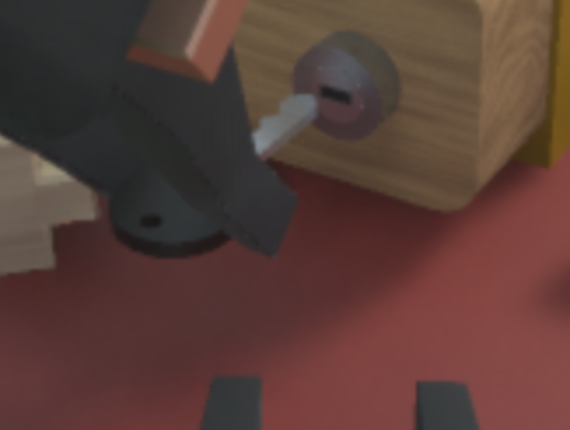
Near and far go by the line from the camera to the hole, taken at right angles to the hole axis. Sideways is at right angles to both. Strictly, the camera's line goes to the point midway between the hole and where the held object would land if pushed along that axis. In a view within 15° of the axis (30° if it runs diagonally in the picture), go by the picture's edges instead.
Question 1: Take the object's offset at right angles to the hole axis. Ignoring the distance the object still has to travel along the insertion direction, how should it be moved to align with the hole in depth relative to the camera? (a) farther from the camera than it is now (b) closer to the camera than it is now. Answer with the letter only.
b
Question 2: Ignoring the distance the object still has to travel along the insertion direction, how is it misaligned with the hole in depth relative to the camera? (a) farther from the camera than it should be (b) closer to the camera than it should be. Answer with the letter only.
a
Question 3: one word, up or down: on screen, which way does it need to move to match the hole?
down
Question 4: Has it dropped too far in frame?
No
